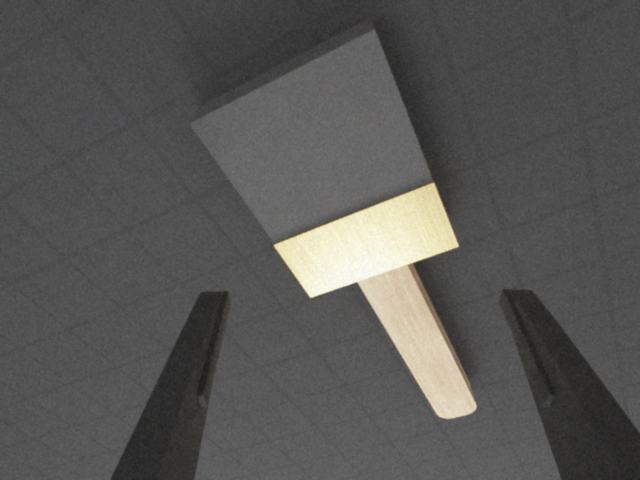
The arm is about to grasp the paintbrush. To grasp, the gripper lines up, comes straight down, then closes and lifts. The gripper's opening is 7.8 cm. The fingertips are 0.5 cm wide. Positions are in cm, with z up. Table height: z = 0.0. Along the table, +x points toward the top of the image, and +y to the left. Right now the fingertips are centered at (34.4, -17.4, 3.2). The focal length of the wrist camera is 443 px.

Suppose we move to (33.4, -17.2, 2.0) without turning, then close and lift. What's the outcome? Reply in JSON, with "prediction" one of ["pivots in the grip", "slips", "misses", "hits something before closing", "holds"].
{"prediction": "misses"}
